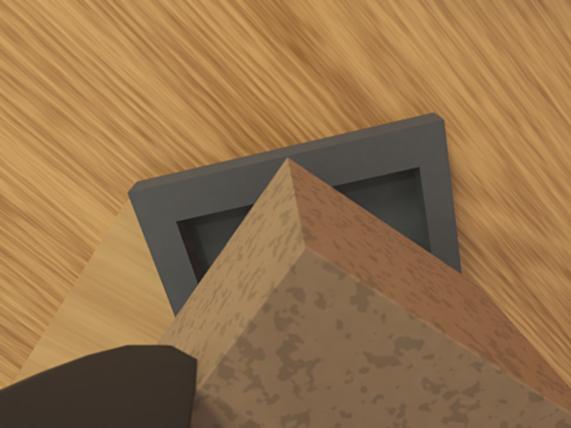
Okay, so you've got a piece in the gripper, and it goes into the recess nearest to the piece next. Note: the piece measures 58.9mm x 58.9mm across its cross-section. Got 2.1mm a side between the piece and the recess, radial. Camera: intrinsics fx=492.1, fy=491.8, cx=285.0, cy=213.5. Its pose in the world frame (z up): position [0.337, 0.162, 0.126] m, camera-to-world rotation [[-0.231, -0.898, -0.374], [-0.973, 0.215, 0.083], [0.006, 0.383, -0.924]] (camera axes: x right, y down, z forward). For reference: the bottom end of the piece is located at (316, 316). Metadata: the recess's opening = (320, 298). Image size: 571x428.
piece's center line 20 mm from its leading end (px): (326, 366)
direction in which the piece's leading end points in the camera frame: [-0.04, -0.33, 0.94]
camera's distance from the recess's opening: 13.8 cm
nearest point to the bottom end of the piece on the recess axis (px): (324, 325)
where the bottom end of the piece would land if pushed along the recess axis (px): (313, 291)
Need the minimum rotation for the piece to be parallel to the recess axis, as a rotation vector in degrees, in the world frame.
[-3, -3, 0]
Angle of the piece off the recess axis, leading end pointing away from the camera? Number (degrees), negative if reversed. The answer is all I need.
3
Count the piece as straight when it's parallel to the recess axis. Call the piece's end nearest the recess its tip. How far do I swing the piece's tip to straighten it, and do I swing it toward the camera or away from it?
3°, toward the camera
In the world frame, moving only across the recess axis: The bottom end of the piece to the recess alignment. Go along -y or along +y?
-y
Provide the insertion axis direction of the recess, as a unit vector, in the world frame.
[0.00, 0.00, -1.00]
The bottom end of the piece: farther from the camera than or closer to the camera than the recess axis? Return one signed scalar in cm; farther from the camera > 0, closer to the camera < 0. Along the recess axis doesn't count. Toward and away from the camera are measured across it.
-0.3
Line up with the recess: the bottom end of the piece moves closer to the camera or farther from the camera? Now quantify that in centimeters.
0.3 cm farther
